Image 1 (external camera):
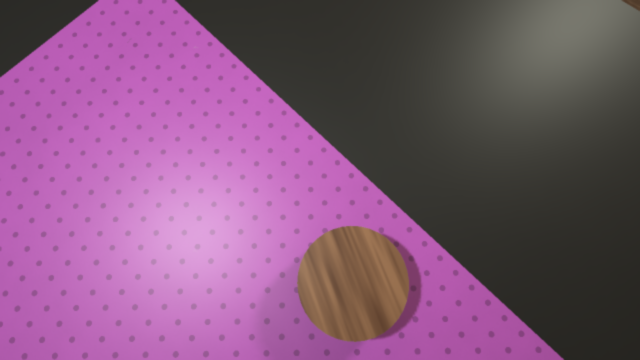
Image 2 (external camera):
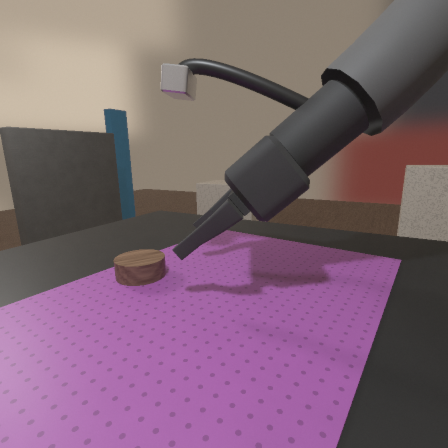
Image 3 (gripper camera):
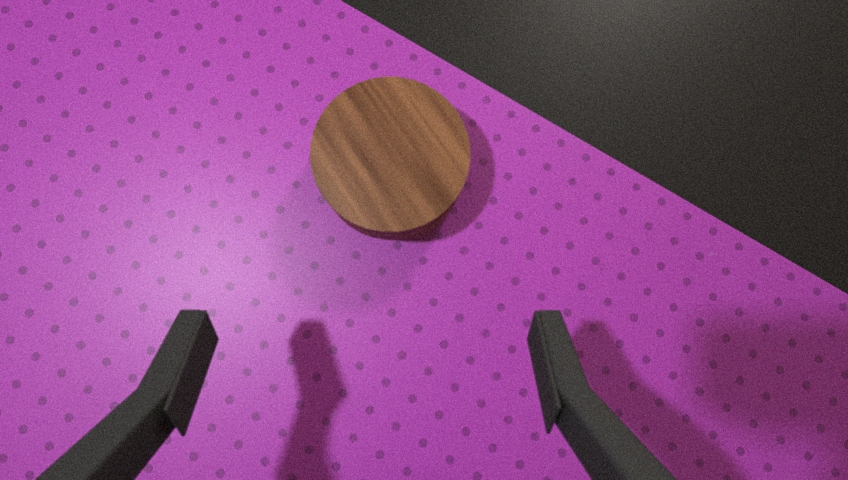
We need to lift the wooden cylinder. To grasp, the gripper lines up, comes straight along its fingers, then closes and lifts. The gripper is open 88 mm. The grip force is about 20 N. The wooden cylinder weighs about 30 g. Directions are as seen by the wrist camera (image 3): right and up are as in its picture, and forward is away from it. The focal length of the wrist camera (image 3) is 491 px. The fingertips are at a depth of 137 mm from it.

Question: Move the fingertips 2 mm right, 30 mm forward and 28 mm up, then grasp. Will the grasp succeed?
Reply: No.
